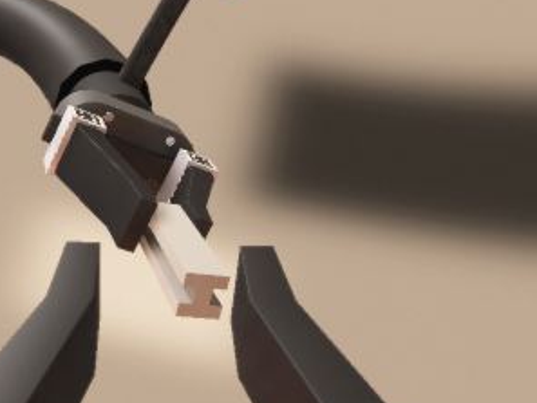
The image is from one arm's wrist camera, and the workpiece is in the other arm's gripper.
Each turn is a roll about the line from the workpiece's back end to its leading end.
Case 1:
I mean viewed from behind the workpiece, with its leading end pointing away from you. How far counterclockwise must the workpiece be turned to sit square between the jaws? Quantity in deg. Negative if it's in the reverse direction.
12
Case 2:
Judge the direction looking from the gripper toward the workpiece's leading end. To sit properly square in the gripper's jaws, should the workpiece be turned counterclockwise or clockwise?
counterclockwise
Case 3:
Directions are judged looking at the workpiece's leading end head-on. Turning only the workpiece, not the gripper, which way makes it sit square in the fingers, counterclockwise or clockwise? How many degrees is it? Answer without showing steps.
12° clockwise
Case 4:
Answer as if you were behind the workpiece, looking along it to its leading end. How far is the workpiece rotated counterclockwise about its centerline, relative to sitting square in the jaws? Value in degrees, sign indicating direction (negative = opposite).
-12
